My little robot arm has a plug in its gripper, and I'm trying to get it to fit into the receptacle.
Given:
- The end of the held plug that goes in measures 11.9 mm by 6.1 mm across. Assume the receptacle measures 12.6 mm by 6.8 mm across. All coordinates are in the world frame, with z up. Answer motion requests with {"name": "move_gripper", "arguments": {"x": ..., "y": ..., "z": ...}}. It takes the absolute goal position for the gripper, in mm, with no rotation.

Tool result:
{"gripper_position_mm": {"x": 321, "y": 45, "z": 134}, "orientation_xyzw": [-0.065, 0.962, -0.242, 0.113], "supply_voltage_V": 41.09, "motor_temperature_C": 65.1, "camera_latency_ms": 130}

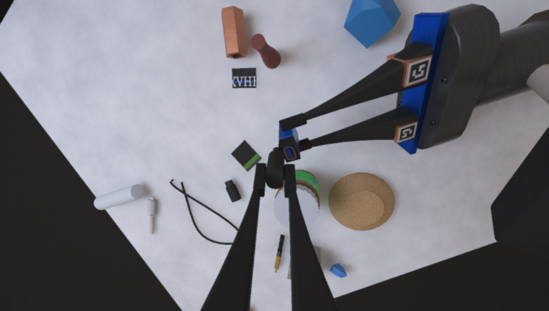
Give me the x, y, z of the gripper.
{"x": 321, "y": 45, "z": 134}
